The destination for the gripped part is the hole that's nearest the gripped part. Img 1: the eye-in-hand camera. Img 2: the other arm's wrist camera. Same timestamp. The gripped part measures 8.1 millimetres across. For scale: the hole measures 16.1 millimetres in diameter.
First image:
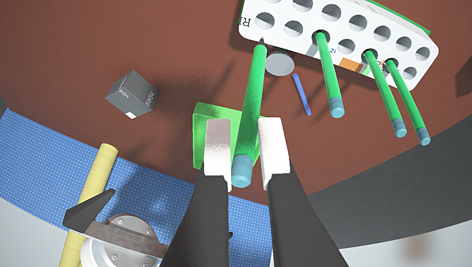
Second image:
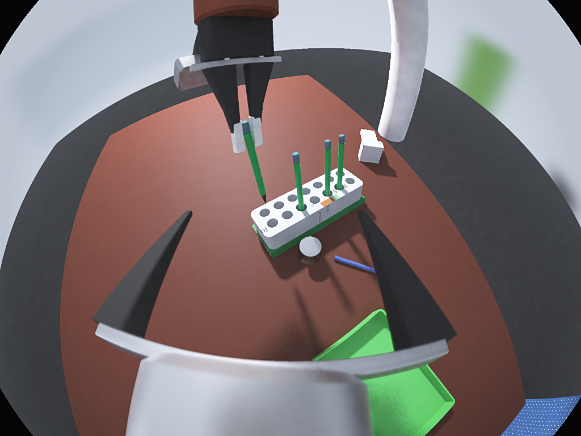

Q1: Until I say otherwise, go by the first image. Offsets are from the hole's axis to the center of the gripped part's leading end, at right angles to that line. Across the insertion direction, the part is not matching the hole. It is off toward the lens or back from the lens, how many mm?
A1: Toward the lens, 3.4 mm.
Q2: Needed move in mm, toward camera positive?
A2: -3.4 mm
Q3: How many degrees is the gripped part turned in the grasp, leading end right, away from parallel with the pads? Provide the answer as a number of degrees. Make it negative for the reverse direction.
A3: +10
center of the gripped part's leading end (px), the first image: (262, 36)
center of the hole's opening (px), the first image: (264, 21)
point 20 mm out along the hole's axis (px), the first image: (263, 32)
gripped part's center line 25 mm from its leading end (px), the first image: (259, 55)
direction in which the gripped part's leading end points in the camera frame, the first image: [0.15, -0.75, 0.64]
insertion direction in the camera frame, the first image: [0.15, -0.75, 0.64]
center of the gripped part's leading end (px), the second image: (266, 204)
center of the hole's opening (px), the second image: (272, 222)
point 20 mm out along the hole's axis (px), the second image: (269, 213)
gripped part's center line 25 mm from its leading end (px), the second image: (262, 189)
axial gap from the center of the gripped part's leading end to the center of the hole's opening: 34.2 mm
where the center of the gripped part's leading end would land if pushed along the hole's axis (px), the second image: (271, 221)
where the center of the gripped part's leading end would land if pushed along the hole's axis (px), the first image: (265, 17)
